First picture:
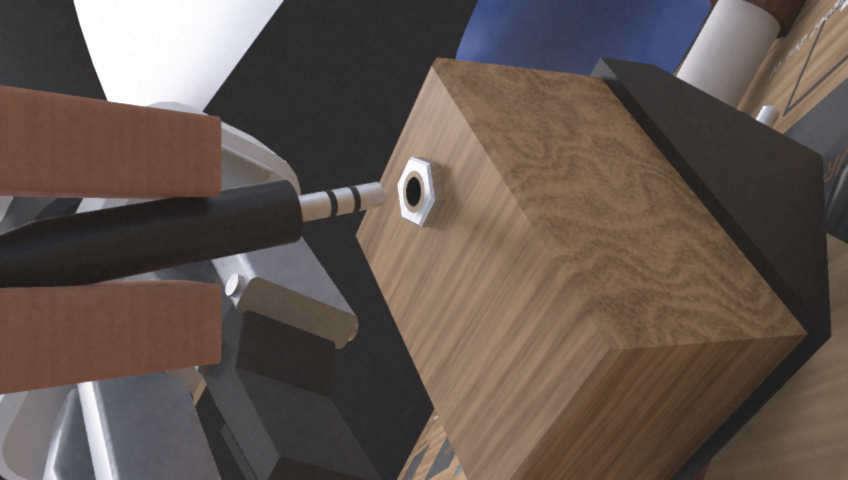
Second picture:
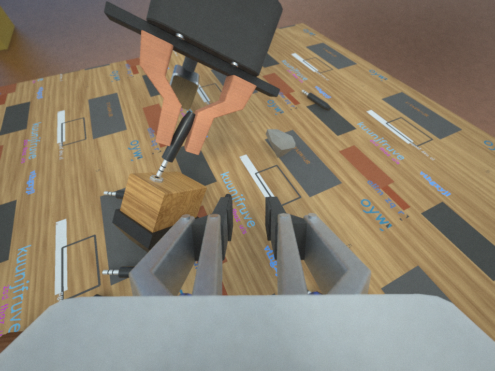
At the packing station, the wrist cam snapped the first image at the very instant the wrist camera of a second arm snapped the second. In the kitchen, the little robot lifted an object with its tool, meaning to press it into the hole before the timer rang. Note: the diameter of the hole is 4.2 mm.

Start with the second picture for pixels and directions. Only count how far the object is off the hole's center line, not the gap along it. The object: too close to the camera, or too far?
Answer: Too close

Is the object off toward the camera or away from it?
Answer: toward

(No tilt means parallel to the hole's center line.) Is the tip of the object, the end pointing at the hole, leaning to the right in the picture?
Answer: No
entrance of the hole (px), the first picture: (413, 191)
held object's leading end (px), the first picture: (381, 193)
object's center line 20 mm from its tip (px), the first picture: (246, 218)
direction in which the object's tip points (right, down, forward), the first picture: [0.85, -0.19, 0.49]
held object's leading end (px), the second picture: (158, 175)
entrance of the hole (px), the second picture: (157, 177)
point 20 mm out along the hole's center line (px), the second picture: (164, 152)
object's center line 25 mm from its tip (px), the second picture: (174, 146)
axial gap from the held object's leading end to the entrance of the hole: 2.8 mm
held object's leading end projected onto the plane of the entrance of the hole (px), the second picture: (157, 179)
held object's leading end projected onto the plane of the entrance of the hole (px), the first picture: (399, 194)
